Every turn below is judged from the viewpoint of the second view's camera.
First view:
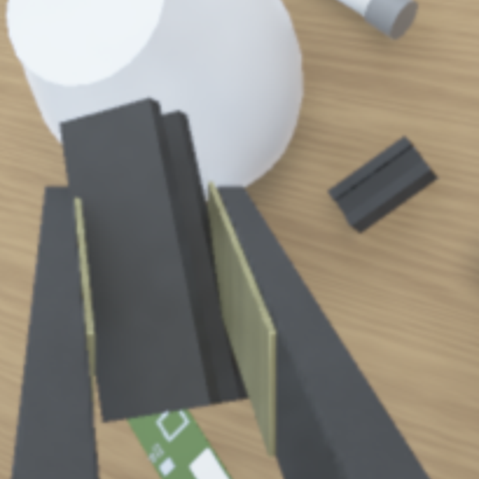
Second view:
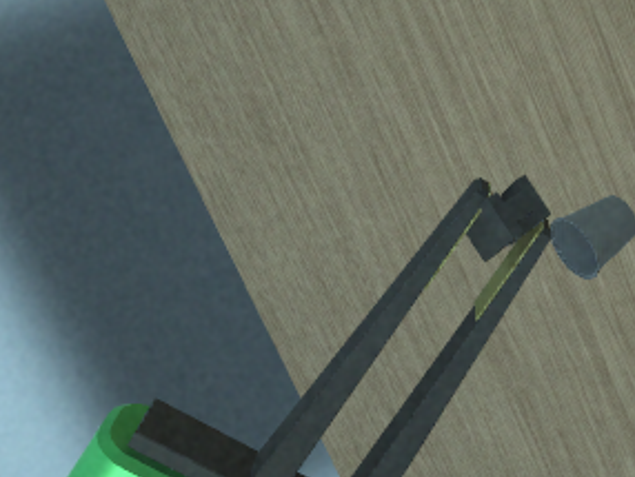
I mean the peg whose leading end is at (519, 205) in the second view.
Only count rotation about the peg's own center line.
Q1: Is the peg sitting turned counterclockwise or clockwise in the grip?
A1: Clockwise
